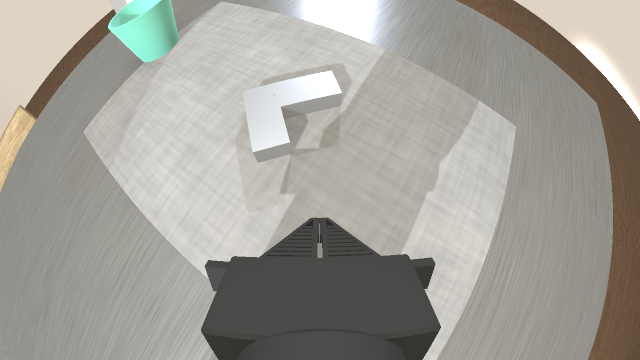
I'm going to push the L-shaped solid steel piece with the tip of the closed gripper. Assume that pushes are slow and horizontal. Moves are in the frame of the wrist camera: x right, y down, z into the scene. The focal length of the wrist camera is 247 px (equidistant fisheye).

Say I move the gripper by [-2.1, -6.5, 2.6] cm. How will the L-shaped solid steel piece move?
It slides along with almost no turn.
